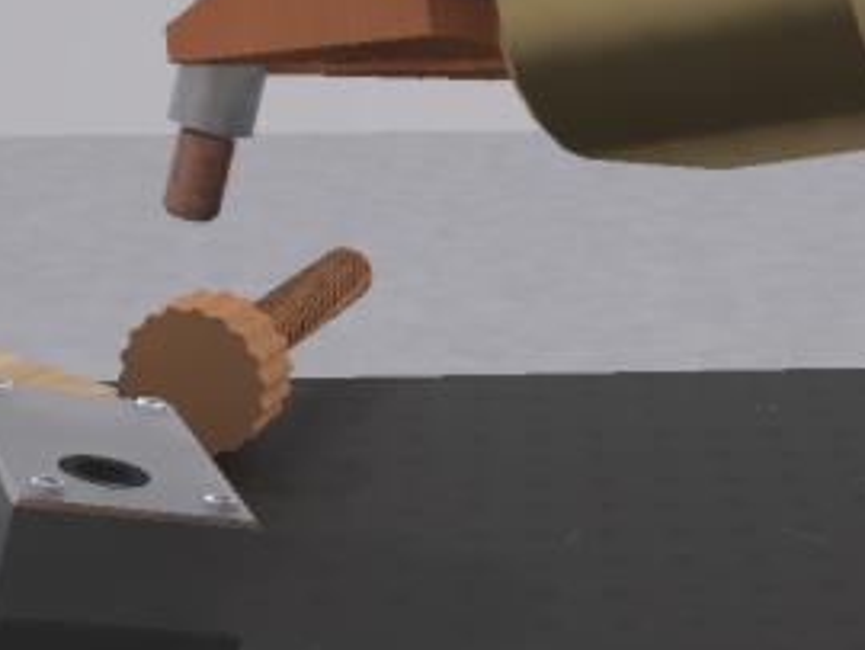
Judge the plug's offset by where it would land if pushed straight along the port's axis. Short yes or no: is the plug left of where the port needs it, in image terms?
No
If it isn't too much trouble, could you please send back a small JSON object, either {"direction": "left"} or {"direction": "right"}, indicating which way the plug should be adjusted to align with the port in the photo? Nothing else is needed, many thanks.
{"direction": "left"}
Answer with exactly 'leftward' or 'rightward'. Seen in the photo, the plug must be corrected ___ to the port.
leftward
